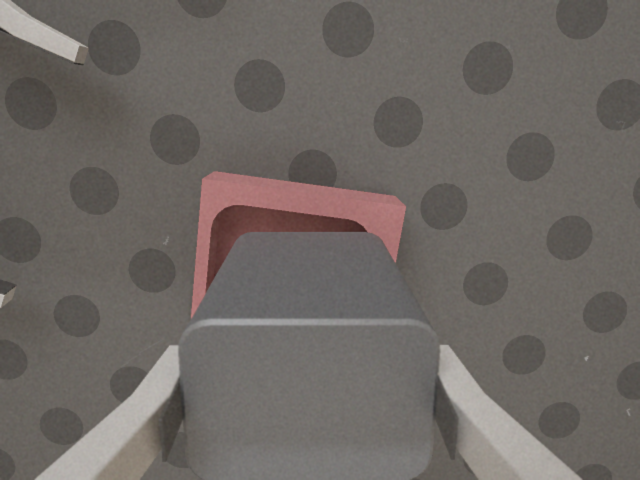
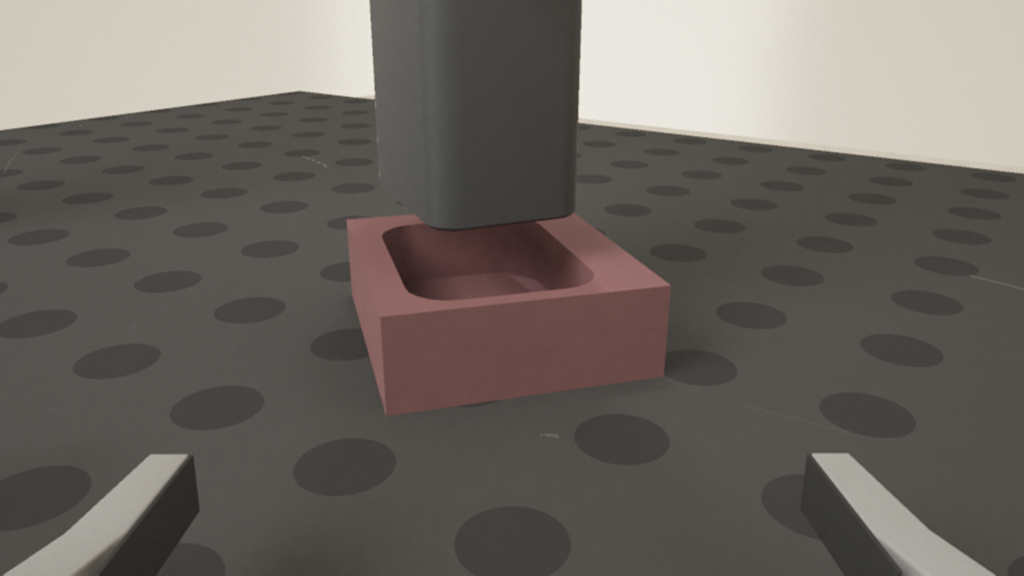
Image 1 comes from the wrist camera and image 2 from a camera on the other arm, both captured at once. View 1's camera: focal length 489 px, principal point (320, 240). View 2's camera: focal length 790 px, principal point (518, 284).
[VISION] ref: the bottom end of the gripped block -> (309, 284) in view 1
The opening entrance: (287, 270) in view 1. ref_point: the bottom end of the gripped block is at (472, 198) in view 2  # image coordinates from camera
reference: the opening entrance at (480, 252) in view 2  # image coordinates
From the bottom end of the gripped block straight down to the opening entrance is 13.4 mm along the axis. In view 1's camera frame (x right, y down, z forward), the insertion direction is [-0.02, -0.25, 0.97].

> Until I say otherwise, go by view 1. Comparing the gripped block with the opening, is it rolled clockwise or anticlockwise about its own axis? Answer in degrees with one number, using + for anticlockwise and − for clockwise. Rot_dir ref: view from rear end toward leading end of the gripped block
8
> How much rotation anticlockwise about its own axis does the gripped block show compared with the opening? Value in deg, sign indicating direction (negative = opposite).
8
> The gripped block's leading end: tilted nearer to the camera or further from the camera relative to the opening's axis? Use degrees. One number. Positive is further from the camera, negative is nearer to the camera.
0
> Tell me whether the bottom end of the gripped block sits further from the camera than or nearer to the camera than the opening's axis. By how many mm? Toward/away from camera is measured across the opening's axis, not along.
Further, 0.6 mm
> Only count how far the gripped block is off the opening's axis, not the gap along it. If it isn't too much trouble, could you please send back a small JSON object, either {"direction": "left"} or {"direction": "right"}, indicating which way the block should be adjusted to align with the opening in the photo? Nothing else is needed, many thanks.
{"direction": "left"}
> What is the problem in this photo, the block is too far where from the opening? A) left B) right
B
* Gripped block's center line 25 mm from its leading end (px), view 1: (309, 308)
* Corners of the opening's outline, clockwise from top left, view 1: (213, 201), (375, 222), (356, 334), (203, 316)
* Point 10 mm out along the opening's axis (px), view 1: (286, 278)
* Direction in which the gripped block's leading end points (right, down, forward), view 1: [-0.02, -0.25, 0.97]
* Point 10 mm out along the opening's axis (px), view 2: (480, 218)
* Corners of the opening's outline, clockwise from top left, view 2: (377, 227), (529, 215), (607, 284), (412, 304)
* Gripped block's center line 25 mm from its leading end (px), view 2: (471, 110)
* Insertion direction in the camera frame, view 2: [-0.01, 0.93, 0.36]
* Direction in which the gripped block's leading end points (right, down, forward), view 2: [-0.01, 0.93, 0.36]
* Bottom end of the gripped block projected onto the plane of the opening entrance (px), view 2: (473, 243)
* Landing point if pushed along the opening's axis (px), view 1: (309, 273)
